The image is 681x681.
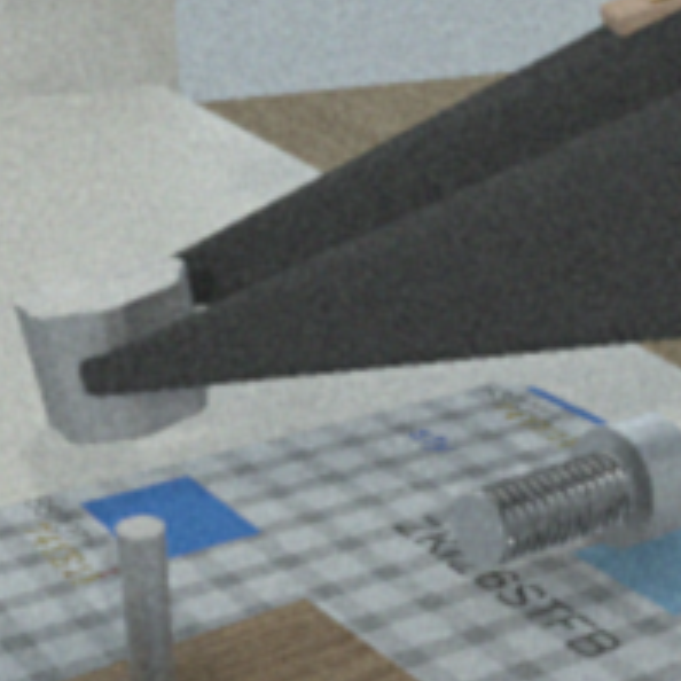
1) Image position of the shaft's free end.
x=140, y=527
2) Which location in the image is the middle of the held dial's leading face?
x=132, y=409
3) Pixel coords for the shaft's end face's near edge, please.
x=141, y=538
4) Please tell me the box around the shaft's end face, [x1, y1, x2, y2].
[115, 516, 164, 538]
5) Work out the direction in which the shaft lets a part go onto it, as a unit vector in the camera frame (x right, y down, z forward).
[0.01, 0.84, 0.54]
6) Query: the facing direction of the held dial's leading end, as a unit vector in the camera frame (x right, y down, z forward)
[0.18, 0.83, 0.53]
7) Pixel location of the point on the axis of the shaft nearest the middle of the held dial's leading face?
x=130, y=417
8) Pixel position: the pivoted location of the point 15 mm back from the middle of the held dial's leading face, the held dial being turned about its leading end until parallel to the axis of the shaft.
x=125, y=326
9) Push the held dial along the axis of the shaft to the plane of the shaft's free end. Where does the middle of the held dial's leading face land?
x=141, y=519
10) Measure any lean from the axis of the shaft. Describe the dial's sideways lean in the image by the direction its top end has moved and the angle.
Left, 9°
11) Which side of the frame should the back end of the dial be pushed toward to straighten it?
Right
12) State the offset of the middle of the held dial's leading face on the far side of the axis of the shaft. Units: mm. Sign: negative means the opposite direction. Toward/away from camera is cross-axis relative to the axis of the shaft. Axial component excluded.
3
